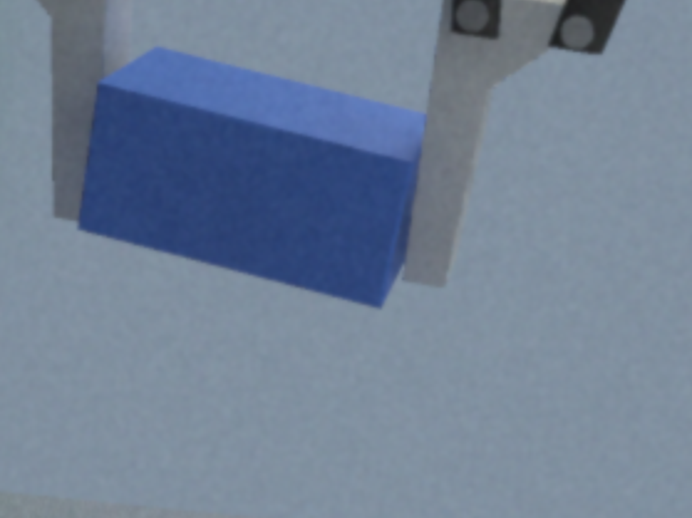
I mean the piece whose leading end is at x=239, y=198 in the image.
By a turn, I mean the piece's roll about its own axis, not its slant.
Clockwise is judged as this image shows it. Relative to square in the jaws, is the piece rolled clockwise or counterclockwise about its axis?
clockwise
